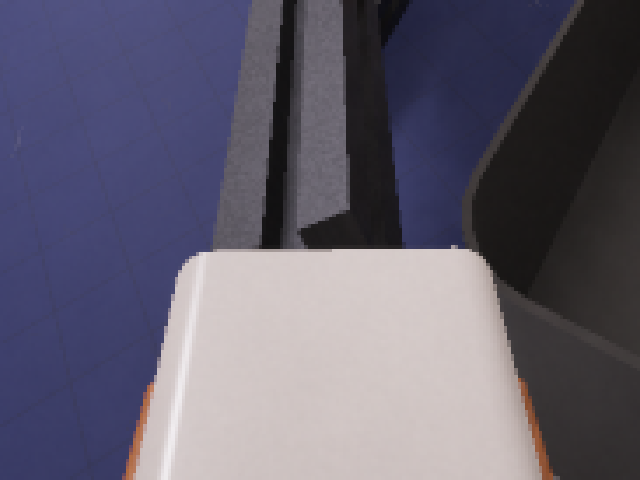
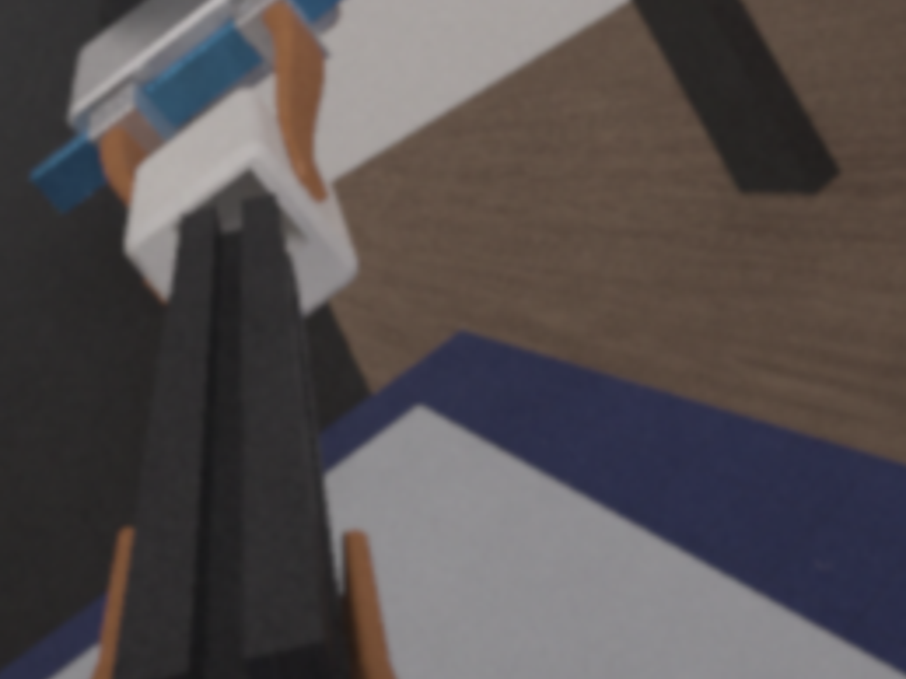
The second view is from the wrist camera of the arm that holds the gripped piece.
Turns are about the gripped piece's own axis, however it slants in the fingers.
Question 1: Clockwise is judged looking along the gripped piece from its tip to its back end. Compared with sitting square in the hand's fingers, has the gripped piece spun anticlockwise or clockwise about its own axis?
Clockwise

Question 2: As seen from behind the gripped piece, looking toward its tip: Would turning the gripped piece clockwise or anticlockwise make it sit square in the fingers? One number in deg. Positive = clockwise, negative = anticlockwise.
13.5

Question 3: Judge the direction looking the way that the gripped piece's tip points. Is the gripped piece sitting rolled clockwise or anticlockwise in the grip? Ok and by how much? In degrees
Anticlockwise, 13.5 degrees

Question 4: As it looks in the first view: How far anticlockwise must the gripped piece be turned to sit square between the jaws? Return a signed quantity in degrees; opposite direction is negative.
13.5

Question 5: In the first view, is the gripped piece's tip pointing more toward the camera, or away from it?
Toward
